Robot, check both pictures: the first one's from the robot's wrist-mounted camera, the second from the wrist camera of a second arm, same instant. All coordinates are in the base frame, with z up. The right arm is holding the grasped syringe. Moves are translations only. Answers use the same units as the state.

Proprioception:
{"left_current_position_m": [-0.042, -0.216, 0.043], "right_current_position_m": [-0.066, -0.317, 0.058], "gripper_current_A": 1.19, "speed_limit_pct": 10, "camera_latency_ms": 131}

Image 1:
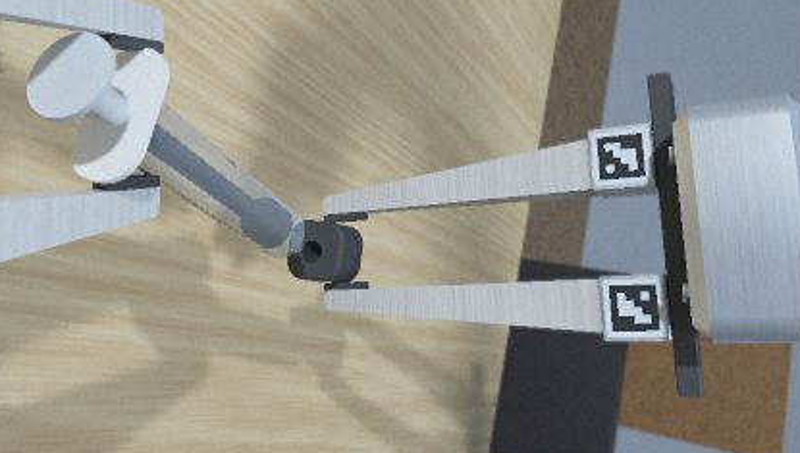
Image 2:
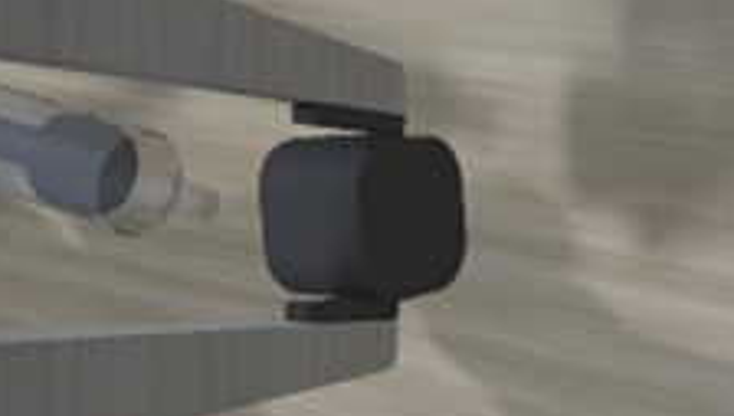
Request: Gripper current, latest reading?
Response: 1.19 A
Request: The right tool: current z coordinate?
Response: 0.058 m
